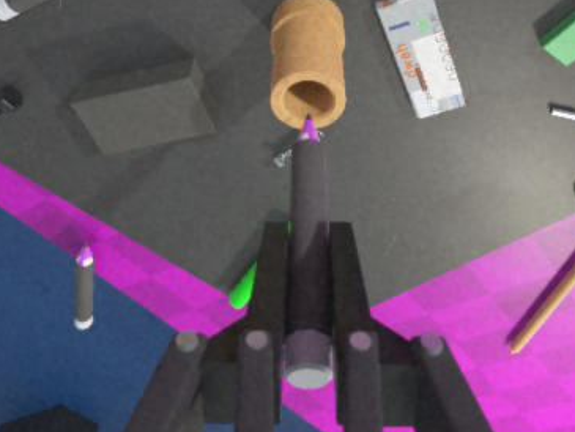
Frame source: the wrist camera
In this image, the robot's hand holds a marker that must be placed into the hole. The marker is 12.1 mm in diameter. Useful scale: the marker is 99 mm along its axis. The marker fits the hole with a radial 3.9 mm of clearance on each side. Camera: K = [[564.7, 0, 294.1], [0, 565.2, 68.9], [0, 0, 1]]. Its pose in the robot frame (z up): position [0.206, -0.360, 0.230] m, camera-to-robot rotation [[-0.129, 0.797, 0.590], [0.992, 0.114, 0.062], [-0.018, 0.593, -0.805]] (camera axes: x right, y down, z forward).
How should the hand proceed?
It's lined up and straight, so push it straight in.

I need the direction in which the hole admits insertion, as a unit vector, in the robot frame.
[0.00, 0.00, -1.00]

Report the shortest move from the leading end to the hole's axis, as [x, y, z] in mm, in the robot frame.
[-0.9, -0.4, 0.0]
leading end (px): x=308, y=114
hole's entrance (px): x=307, y=101
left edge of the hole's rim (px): x=282, y=101
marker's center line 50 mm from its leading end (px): x=308, y=218
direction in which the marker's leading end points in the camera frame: [0.02, -0.59, 0.80]
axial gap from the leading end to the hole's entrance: 6.5 mm
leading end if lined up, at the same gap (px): x=307, y=112
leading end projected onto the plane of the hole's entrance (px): x=308, y=103
